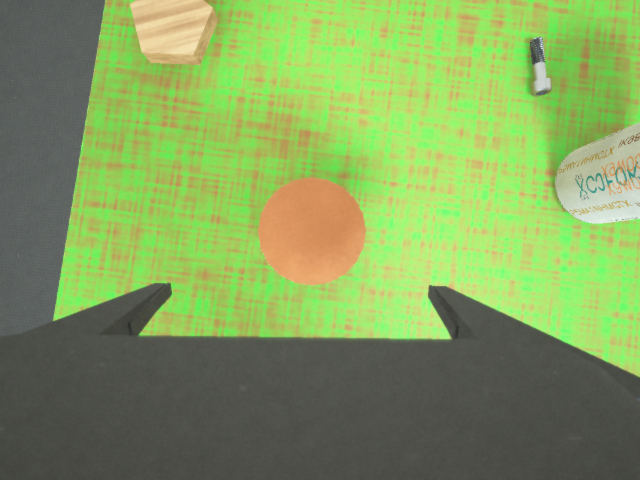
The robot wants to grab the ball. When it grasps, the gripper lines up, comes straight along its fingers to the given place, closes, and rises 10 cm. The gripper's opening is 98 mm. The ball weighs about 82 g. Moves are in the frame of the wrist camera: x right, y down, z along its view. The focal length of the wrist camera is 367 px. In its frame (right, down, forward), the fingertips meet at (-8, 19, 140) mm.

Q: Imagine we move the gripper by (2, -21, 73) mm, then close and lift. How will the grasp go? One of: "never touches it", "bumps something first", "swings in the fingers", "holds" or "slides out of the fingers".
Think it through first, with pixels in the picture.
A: Open fingertips: (225, 236) and (393, 237)
Their height above the table: 39 mm
Way in: clear.
The fingers overlap it by 24 mm from their tips.
Width at the pads: 60 mm
Once gripped, the pads press on it about 15° from head-on.
Weight: about 82 g
Center of mass: (312, 231)
The pads can hold that.
Answer: holds
